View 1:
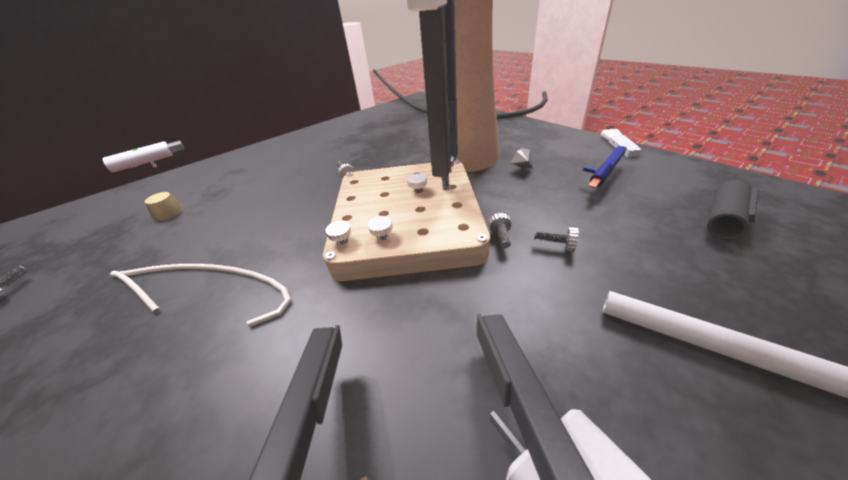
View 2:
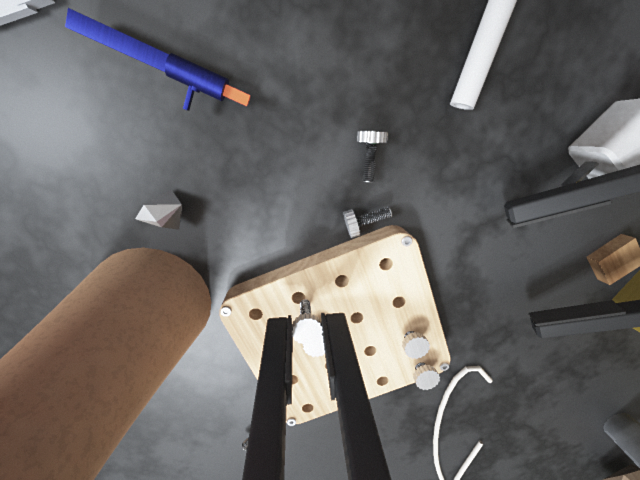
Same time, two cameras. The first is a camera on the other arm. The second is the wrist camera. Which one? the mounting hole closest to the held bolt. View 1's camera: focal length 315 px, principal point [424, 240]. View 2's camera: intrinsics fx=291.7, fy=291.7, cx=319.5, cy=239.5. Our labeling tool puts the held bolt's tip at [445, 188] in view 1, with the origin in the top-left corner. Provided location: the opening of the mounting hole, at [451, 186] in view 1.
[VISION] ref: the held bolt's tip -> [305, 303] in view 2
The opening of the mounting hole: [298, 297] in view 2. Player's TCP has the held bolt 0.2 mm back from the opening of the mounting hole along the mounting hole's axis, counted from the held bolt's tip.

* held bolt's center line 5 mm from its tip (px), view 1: [445, 182]
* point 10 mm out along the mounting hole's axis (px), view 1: [451, 174]
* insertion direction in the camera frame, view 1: [0.09, 0.77, 0.63]
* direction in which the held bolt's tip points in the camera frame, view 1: [0.12, 0.76, 0.63]
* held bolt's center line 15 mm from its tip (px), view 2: [306, 320]
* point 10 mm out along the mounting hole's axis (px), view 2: [298, 308]
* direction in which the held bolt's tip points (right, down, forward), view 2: [-0.09, -0.36, 0.93]
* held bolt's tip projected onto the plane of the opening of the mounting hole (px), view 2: [305, 303]
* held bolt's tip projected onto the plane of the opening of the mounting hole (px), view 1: [445, 188]
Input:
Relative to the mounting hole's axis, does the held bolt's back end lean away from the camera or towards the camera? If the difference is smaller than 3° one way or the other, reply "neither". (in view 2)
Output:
neither
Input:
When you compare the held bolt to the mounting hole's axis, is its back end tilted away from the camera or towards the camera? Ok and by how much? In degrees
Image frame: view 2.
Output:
2° away
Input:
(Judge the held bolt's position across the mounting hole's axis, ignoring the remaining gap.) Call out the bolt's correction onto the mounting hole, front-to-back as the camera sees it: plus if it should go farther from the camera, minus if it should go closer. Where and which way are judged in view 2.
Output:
-4 mm
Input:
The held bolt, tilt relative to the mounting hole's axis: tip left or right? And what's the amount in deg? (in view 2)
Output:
1° left
